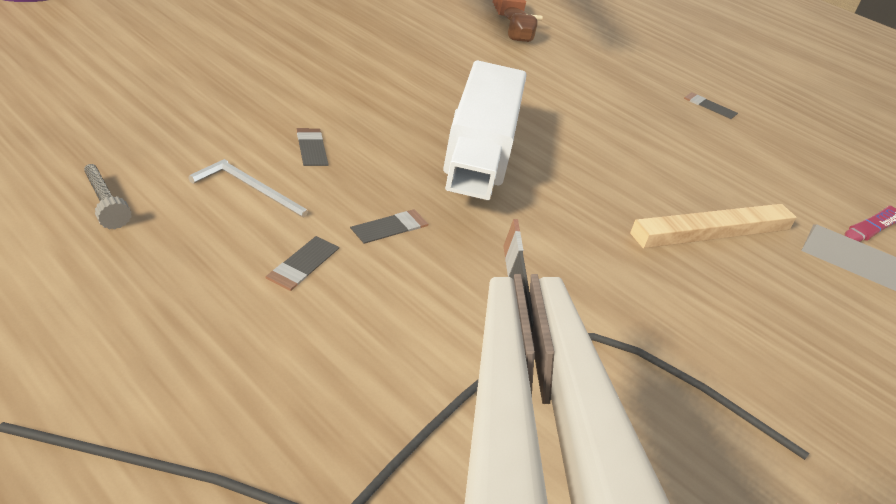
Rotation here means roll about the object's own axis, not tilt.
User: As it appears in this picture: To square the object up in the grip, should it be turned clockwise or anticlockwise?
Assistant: anticlockwise
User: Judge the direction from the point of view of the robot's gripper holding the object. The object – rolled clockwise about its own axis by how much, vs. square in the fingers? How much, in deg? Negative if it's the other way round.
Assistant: +10
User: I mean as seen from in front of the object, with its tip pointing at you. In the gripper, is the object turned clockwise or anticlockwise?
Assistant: anticlockwise
